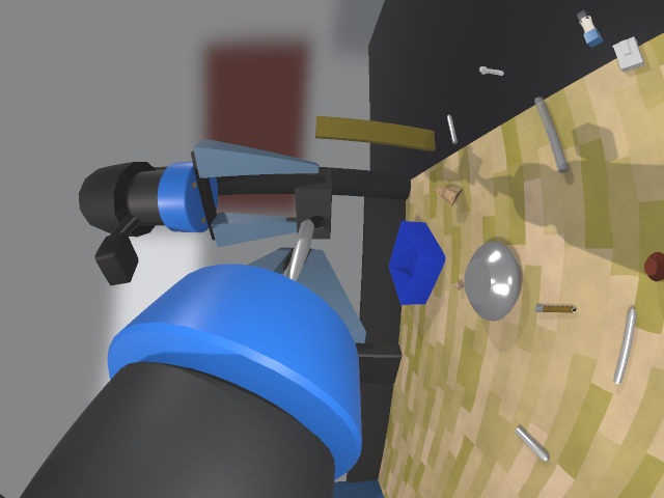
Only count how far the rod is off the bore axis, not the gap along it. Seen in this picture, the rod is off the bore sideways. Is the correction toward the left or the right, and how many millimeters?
Toward the right, 5.9 mm
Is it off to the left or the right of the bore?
left
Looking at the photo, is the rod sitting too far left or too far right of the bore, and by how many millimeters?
Too far left, 5.9 mm
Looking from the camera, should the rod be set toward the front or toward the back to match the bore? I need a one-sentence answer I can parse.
It should be set toward the back.
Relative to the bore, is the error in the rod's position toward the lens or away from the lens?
Toward the lens
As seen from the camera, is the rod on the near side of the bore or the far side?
near
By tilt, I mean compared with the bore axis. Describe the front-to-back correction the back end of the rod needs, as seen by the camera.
Leaning away from the camera
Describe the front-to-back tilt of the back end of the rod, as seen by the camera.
Leaning toward the camera
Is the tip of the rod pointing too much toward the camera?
No
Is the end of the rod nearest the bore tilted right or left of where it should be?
right
